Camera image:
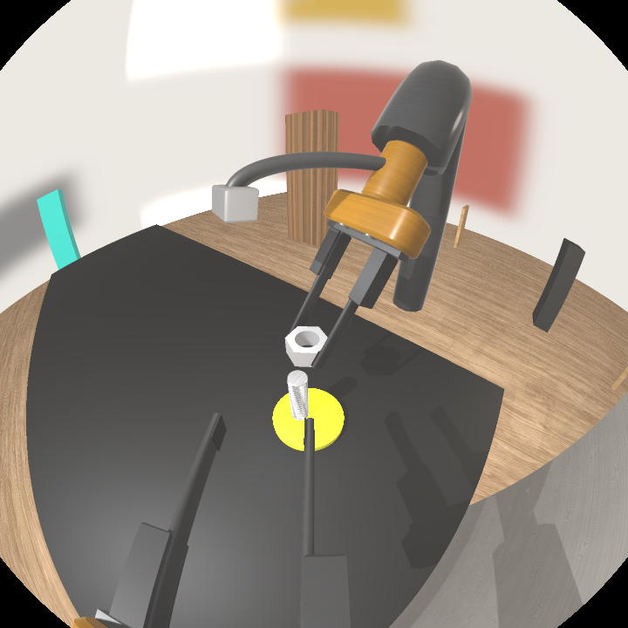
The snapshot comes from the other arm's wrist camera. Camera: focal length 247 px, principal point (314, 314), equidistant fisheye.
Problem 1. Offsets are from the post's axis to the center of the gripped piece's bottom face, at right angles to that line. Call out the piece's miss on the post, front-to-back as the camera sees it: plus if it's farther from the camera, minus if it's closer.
+6 mm

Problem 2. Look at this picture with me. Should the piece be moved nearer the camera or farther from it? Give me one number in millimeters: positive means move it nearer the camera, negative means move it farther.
+6 mm

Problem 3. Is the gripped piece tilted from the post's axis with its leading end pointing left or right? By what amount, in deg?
0°

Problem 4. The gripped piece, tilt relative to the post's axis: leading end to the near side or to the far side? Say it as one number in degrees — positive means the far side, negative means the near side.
0

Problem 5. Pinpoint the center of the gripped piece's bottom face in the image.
(307, 353)

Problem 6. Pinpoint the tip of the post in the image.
(297, 377)

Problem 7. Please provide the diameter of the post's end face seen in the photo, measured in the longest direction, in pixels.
19

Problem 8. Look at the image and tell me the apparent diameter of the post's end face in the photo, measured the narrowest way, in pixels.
15

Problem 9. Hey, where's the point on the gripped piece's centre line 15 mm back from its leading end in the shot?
(307, 342)

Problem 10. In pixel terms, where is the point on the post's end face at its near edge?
(297, 385)

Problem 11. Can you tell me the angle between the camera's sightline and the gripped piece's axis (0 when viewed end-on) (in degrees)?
44

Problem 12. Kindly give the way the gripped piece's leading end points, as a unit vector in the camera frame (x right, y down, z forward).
[-0.01, 0.80, 0.60]

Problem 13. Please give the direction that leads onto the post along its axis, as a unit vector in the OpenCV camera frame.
[-0.01, 0.80, 0.60]

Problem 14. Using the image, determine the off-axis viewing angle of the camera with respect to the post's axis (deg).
38

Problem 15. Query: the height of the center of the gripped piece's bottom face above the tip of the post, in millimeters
33

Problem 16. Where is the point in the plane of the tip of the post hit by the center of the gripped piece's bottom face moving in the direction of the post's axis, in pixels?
(307, 373)
